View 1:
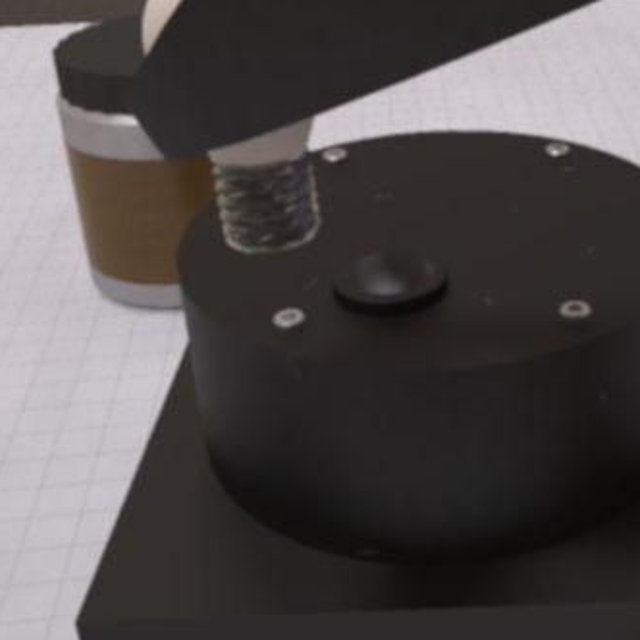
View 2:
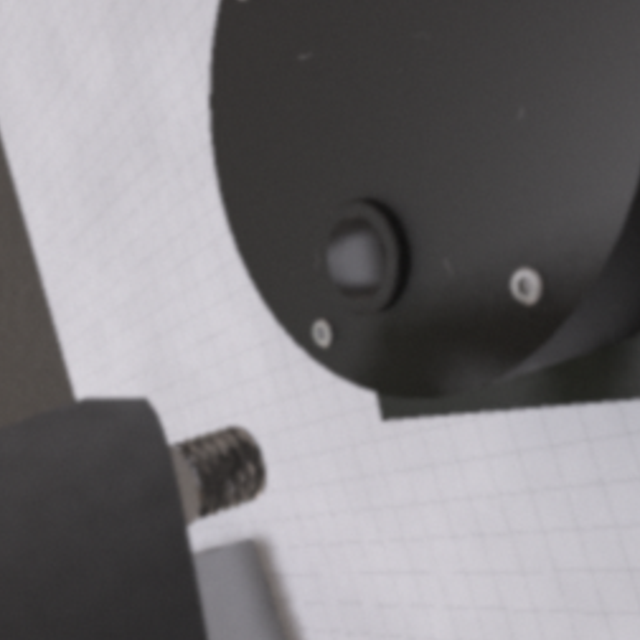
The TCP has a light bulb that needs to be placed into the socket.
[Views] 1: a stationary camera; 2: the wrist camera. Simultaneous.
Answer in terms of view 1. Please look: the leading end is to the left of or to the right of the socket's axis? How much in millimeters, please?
left, 17.5 mm
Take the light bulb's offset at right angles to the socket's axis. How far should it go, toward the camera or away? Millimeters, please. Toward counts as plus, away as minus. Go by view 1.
-27.9 mm
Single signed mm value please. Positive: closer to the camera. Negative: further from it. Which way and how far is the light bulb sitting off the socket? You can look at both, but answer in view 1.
27.9
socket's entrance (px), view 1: (389, 272)
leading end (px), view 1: (273, 232)
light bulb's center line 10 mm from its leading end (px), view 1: (263, 170)
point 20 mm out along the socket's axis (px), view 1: (381, 167)
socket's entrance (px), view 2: (355, 258)
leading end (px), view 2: (246, 461)
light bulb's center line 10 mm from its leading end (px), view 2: (197, 477)
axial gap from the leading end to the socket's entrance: 23.7 mm
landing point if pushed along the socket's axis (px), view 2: (346, 429)
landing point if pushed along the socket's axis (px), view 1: (290, 369)
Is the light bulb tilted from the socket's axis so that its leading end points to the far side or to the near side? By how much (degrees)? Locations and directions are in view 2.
near side, 2°
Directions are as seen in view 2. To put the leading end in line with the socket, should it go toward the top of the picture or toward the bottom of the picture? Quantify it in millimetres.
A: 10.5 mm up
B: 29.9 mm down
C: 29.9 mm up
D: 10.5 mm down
C
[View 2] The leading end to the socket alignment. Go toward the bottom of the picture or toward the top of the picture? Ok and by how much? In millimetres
up, 29.9 mm
